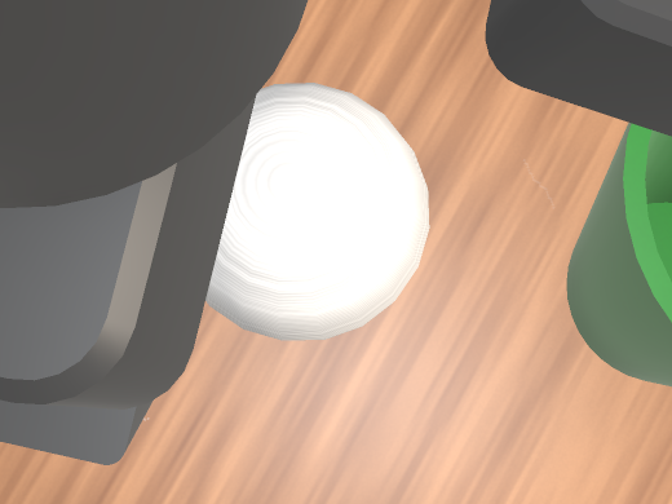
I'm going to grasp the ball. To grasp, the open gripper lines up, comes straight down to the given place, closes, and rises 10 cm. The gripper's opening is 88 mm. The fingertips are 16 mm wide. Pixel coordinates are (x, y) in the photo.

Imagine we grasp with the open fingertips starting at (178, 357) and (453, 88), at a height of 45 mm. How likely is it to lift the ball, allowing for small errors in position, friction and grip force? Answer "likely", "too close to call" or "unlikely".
too close to call
